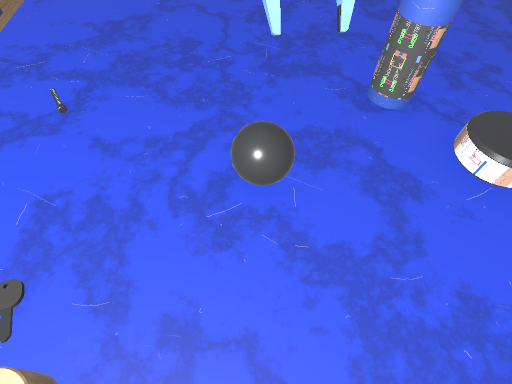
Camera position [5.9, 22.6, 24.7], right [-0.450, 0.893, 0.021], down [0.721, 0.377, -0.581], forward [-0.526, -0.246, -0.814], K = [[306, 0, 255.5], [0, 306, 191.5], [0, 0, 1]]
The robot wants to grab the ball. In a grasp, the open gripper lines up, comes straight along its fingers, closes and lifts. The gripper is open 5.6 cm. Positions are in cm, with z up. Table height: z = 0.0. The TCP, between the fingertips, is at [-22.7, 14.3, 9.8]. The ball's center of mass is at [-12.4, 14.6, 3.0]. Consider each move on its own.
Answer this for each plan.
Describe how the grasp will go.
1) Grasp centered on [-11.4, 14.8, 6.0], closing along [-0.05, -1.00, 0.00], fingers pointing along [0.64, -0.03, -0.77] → It slips out as the fingers close.
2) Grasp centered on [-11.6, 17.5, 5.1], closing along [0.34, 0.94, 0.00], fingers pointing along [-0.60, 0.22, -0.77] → A finger hits the ball on the way in.
